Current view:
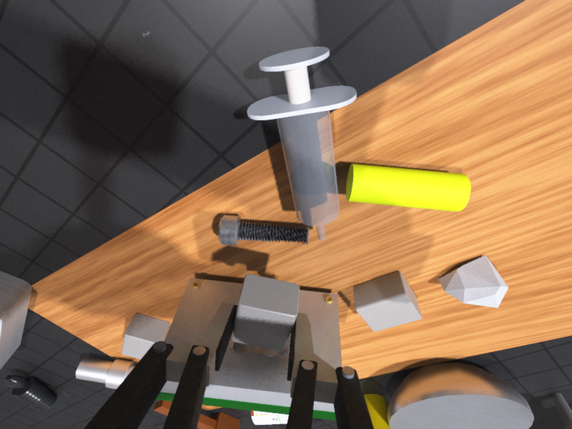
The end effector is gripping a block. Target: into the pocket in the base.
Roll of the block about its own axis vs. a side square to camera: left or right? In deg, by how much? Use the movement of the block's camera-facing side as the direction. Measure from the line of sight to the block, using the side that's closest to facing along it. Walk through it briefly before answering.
Across its leading end, its midline runs from (236, 325) to (285, 335)
Square to the camera, that would run from (236, 323) to (284, 336)
So it's rolled about 4° right
=> Right, 4 deg
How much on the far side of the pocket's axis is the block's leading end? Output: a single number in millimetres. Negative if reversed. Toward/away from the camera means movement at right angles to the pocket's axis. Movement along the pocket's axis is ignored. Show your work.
Leading end at (260, 330), pocket at (260, 334)
Gap along the axis ≈ 9.8 mm
Pushed straight in, it lands at (260, 340)
Its miss has a component of 6.2 px toward the camera
Scale that way ≈ 1.75 px/mm
Offset = 6.2 / 1.75 = 3.5 mm
=> -3.5
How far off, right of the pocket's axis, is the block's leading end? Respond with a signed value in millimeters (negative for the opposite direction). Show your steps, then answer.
Leading end at (260, 330), pocket at (260, 334)
Gap along the axis ≈ 9.8 mm
Pushed straight in, it lands at (260, 340)
Its miss has a component of 0.3 px left
Scale that way ≈ 1.9 px/mm
Offset = 0.3 / 1.9 = 0.2 mm
=> -0.2
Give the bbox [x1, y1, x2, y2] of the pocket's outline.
[231, 316, 287, 354]
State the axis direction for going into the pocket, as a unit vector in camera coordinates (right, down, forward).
[-0.07, 0.79, 0.61]
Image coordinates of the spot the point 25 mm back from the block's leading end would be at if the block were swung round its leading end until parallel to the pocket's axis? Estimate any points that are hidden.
(262, 299)
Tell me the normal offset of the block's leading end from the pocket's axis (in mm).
3.6 mm
